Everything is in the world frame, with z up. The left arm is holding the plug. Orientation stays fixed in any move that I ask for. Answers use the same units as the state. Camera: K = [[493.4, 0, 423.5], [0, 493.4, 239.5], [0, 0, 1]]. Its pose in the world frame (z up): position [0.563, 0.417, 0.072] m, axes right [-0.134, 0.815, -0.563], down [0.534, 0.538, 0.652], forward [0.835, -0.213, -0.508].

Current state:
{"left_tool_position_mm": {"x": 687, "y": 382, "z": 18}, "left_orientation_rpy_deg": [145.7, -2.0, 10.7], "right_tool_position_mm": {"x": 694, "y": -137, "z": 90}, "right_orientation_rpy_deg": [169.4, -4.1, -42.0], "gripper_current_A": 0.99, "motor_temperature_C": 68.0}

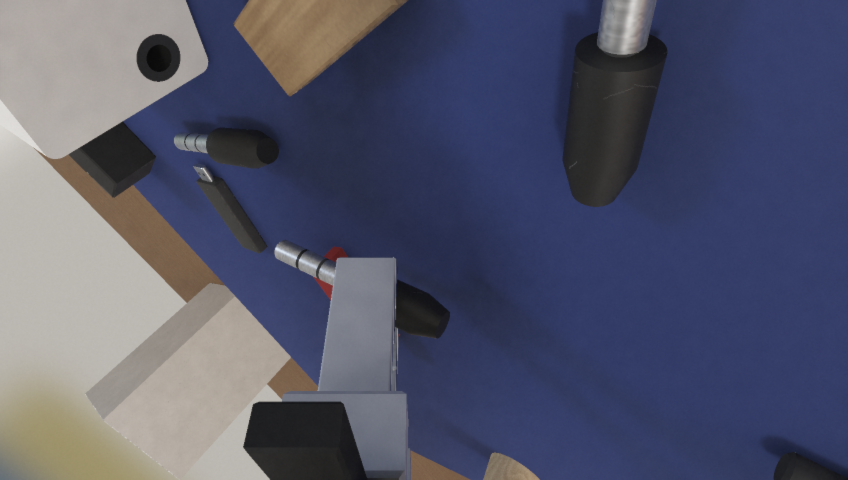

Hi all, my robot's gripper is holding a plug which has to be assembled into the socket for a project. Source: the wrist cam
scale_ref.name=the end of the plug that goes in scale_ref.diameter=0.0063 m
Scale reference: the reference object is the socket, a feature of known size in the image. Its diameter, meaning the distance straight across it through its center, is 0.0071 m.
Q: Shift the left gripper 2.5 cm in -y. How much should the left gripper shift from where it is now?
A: {"x": 0, "y": -25, "z": 0}

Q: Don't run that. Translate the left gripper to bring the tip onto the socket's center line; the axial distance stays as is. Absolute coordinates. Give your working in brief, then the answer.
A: Now at {"x": 687, "y": 382, "z": 18}
Move by {"x": -45, "y": -7, "z": -8}
x: 687 - 45 = 642
y: 382 - 7 = 375
z: 18 - 8 = 10
Final answer: {"x": 642, "y": 375, "z": 10}
